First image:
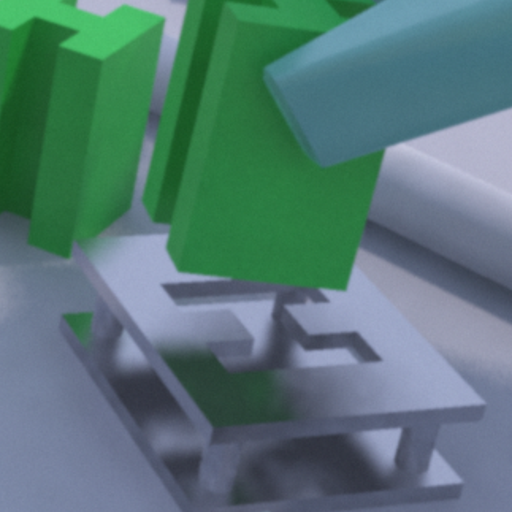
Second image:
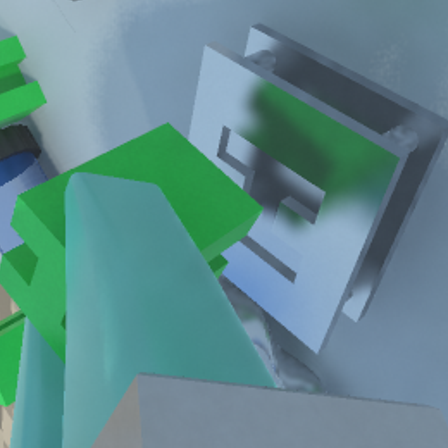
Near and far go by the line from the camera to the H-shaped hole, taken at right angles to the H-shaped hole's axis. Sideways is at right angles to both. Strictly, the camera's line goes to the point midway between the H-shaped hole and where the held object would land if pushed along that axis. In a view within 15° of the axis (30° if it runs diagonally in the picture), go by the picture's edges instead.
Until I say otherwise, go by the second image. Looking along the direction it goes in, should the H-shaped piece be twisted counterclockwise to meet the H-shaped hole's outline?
Yes.
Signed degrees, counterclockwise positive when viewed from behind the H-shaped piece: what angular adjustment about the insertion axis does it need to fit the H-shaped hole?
+12
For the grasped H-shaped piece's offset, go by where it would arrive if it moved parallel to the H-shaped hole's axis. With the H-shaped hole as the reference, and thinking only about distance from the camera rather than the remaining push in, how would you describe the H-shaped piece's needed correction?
Closer to the camera
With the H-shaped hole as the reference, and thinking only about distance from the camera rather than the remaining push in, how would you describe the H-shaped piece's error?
Further from the camera than the target
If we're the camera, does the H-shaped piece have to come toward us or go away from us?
toward us
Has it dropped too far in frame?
No
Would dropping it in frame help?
Yes
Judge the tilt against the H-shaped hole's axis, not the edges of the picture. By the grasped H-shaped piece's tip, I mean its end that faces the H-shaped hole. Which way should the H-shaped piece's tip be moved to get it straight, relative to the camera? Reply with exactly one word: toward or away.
toward
